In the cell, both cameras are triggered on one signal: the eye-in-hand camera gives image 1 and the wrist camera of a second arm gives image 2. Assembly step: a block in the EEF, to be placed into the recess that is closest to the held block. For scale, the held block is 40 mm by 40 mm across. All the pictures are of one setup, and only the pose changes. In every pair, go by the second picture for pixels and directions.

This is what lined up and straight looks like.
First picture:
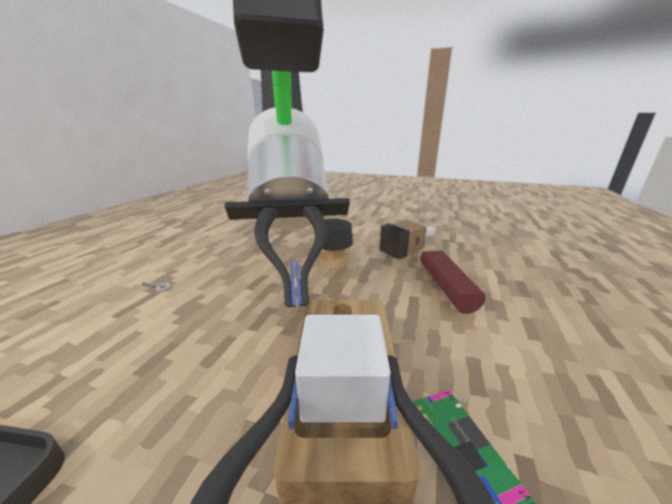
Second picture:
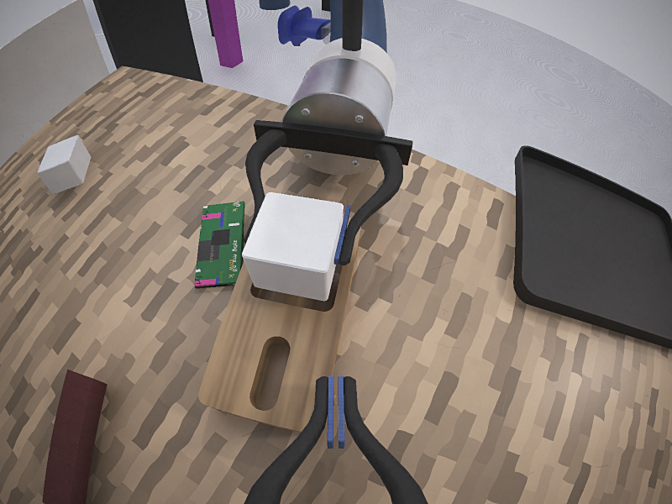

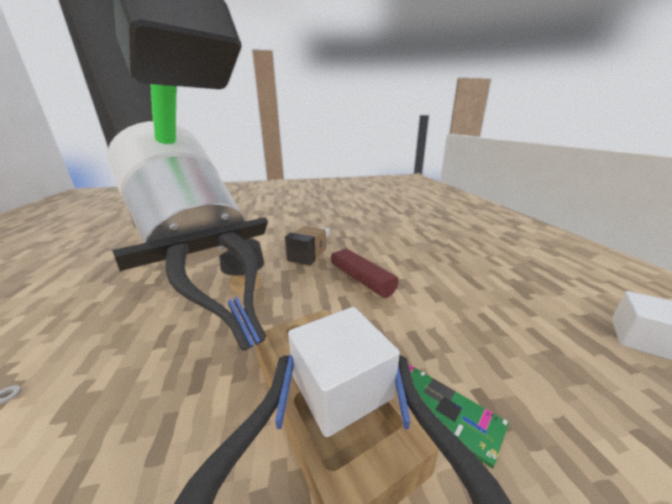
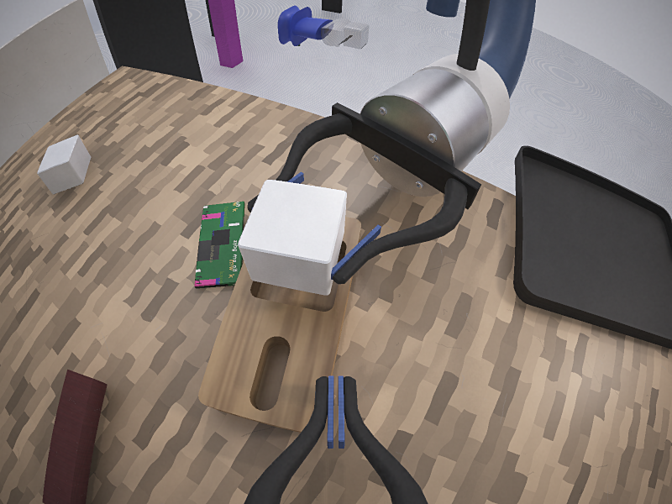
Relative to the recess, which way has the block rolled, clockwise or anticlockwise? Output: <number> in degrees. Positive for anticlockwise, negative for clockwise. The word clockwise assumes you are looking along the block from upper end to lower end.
0
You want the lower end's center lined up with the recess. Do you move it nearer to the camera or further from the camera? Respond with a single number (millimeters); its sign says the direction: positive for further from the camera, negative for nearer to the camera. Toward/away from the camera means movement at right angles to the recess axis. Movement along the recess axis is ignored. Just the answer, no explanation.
2.5
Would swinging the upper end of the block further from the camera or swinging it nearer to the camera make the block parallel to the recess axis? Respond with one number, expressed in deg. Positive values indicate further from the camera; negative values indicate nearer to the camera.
0
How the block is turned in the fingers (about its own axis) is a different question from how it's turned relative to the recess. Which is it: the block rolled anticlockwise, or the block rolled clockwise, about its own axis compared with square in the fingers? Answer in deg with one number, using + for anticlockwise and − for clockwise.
31
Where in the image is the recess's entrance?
(299, 267)
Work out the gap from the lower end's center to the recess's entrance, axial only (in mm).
17.6

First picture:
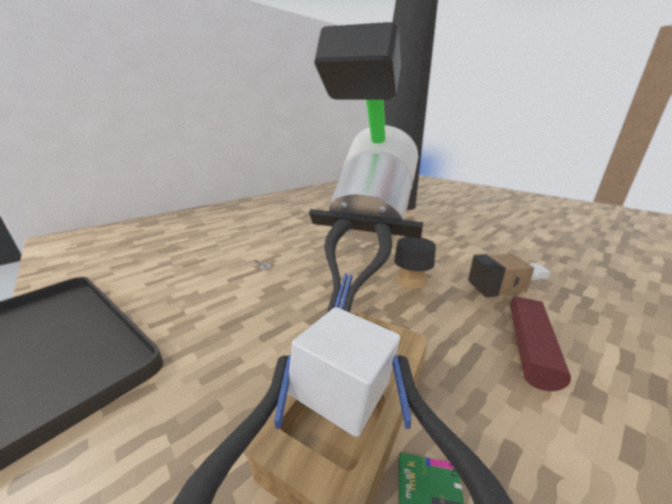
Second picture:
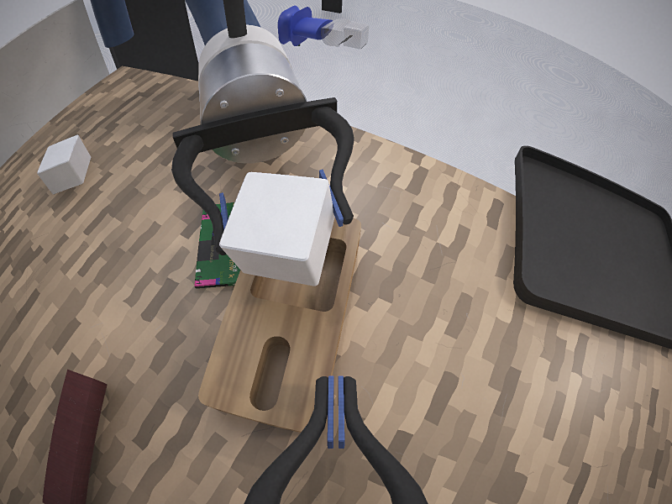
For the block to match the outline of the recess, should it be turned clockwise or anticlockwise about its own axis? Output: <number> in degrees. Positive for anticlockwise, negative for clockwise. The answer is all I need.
1
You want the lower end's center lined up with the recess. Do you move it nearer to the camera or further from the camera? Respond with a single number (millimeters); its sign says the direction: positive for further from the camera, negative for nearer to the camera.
-2.0
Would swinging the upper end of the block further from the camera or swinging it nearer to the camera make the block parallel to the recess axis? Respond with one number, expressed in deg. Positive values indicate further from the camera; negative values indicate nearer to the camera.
6
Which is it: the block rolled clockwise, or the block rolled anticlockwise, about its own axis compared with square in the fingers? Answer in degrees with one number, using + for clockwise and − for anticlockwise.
29
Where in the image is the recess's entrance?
(299, 267)
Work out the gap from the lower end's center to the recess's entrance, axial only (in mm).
22.1

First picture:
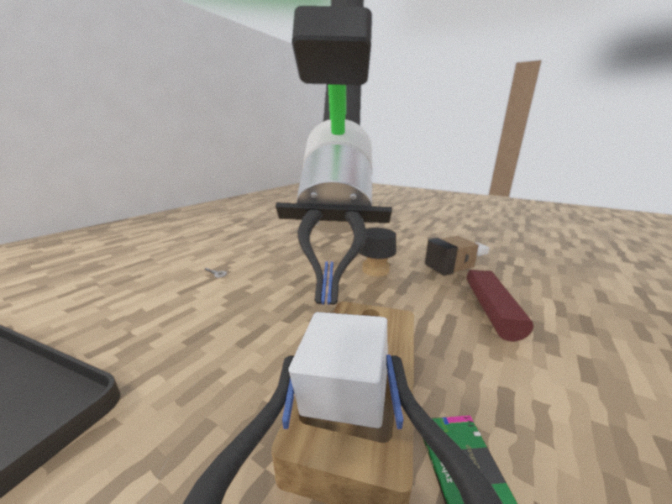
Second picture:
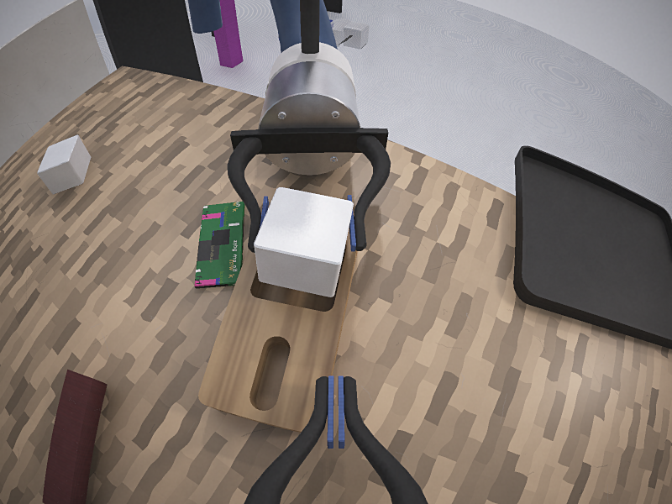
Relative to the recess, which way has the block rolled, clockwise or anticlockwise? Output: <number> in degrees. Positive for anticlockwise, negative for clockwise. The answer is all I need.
1
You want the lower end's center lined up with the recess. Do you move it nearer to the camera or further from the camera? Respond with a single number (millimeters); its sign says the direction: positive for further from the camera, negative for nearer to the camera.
-0.9
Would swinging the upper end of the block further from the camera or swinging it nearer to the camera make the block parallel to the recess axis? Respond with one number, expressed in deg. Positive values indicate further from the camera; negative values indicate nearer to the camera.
-3
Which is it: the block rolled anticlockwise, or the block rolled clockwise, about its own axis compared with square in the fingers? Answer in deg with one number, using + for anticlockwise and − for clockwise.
-12
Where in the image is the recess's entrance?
(299, 267)
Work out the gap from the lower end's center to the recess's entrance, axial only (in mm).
6.7

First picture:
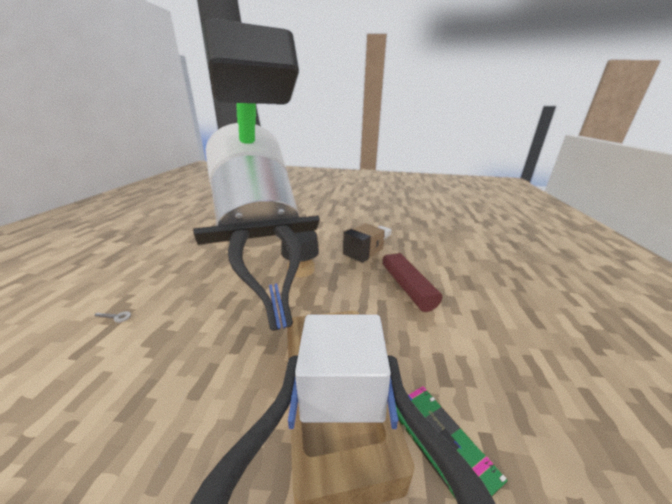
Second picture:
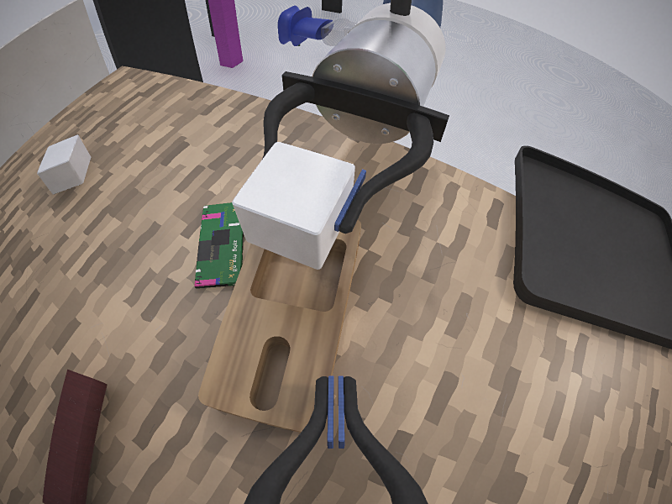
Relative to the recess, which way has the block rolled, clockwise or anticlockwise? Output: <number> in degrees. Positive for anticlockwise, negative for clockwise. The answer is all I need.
-11
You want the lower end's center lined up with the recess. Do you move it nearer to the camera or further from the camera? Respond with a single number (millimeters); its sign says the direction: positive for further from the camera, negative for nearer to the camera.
-6.9
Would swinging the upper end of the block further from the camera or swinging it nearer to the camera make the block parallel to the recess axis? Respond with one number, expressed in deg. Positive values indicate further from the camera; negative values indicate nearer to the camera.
3
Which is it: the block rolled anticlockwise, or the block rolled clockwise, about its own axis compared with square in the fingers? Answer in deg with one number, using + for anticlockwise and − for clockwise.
0
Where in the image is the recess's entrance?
(299, 267)
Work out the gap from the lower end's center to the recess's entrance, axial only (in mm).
31.1
